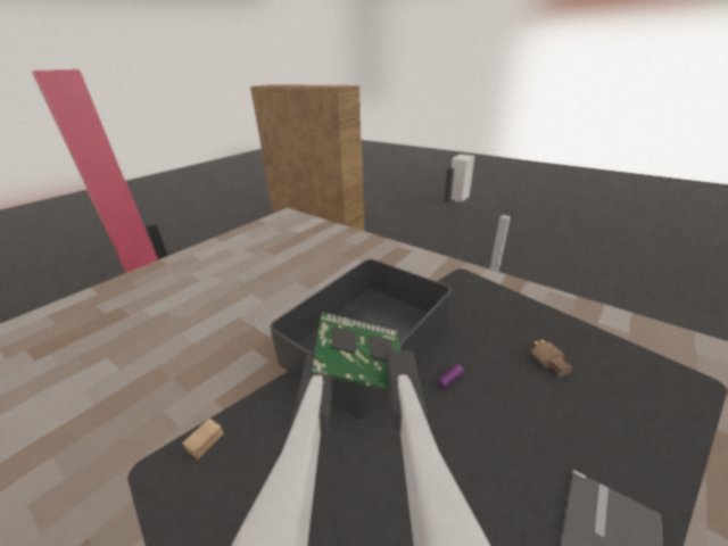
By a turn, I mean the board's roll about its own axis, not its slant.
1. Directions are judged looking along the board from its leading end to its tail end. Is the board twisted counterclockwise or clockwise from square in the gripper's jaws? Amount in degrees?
counterclockwise, 17°
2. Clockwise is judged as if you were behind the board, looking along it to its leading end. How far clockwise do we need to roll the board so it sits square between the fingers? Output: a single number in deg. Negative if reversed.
-17
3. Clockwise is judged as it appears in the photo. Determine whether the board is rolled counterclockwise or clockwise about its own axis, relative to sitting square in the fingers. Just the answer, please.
clockwise
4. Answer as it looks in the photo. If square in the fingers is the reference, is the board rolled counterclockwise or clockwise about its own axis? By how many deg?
clockwise, 17°
